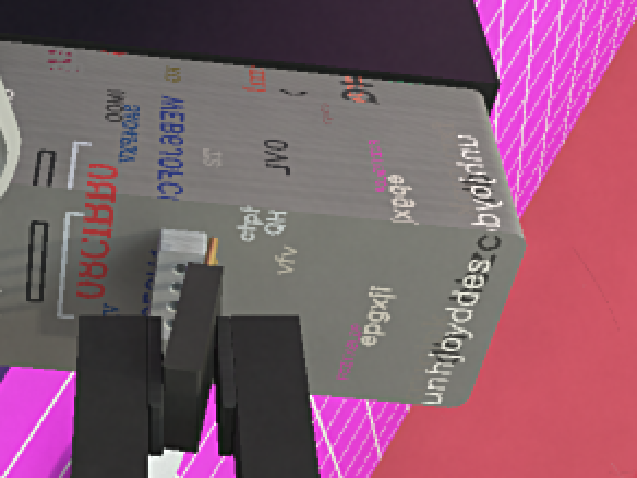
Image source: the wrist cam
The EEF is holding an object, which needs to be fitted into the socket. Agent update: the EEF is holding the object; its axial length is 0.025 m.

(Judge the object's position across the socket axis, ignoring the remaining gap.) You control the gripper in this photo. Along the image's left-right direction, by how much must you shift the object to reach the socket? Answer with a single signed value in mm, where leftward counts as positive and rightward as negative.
+5 mm
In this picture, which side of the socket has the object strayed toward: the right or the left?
It has strayed toward the right.
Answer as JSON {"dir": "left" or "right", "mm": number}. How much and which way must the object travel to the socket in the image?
{"dir": "left", "mm": 5}
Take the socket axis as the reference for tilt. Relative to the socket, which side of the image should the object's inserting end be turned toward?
Left
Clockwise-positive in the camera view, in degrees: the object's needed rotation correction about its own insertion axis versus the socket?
5.6°
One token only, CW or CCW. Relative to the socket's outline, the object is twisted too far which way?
CCW
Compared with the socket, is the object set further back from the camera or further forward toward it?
Further forward
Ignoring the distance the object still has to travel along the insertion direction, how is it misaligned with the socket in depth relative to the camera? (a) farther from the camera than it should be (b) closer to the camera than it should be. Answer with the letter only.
b
